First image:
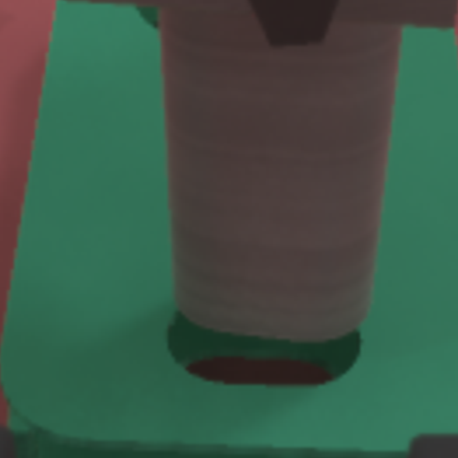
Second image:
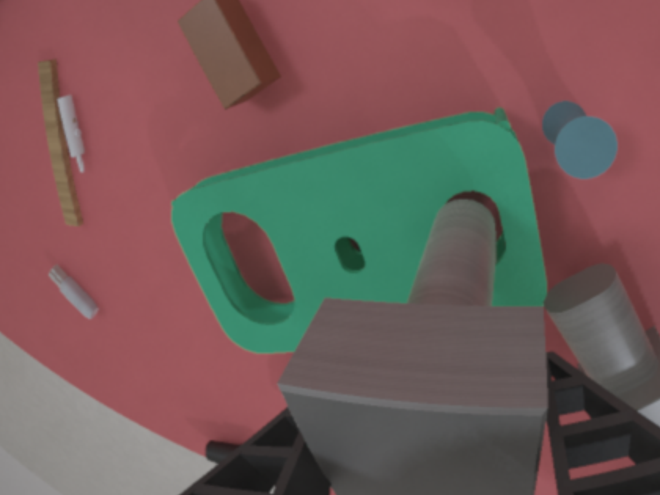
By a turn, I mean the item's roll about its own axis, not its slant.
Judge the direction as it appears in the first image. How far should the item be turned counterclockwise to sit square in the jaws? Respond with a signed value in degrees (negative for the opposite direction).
10
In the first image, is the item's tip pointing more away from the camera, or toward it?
away
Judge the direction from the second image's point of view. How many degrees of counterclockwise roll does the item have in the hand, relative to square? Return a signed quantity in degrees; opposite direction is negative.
-10
